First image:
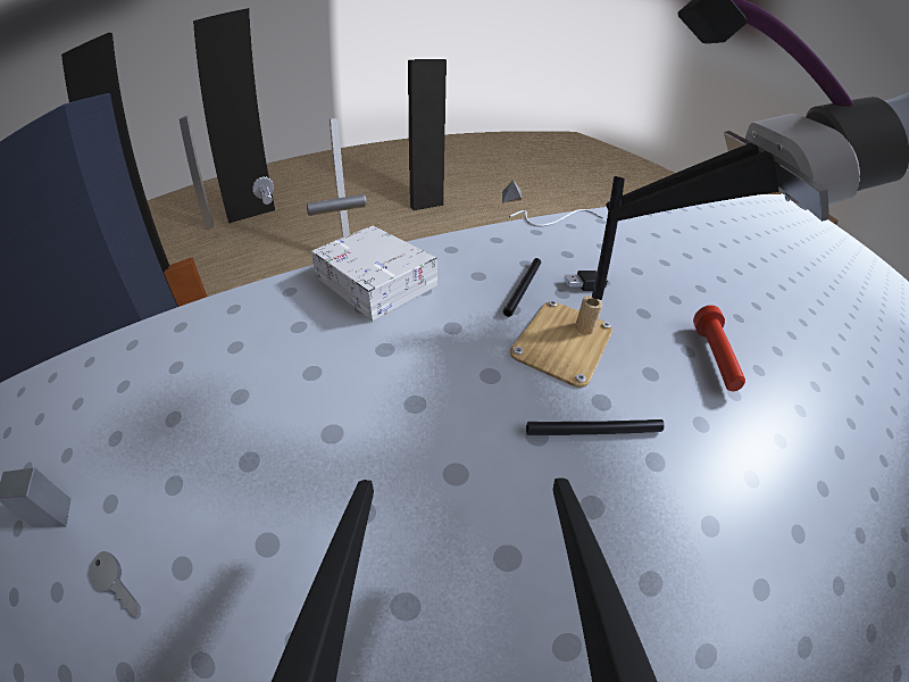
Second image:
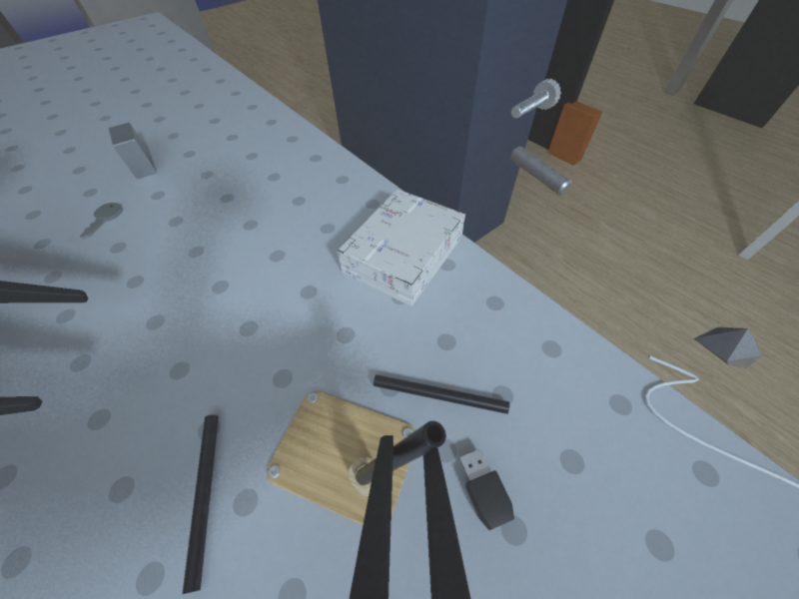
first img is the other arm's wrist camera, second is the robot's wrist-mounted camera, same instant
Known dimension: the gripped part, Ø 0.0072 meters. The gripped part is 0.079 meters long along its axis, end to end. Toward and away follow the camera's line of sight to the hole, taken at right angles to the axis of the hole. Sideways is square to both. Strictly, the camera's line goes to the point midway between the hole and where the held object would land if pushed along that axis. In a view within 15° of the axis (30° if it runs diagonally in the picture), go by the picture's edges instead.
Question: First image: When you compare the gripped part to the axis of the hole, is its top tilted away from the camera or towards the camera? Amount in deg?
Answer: away, 20°
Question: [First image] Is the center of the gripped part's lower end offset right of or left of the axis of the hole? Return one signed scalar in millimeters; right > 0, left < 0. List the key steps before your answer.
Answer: Leading end at (596, 298), hole at (592, 301)
Gap along the axis ≈ 3.1 mm
Pushed straight in, it lands at (595, 301)
Its miss has a component of 2.9 px right
Scale that way ≈ 1.51 px/mm
Offset = 2.9 / 1.51 = 1.9 mm
So: +1.9
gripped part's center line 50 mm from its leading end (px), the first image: (612, 222)
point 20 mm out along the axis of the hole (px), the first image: (600, 276)
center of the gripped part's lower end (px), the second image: (363, 476)
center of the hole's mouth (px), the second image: (363, 472)
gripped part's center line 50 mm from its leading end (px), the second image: (400, 454)
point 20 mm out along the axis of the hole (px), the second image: (358, 464)
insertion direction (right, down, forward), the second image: [0.02, 0.58, 0.81]
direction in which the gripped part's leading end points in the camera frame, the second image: [-0.33, 0.54, 0.77]
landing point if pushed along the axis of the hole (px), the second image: (364, 477)
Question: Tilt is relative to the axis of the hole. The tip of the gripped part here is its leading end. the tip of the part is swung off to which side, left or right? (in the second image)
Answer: left
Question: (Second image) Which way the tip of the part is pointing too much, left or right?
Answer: It points too much to the left.
